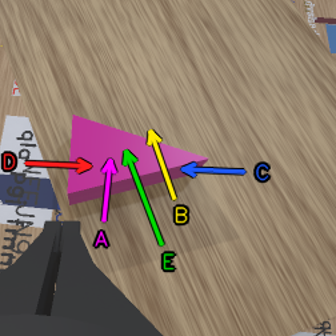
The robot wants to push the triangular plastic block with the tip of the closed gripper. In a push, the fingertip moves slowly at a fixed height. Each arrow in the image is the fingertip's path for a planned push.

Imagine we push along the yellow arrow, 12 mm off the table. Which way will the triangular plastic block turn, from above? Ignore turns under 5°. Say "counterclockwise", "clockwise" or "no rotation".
counterclockwise
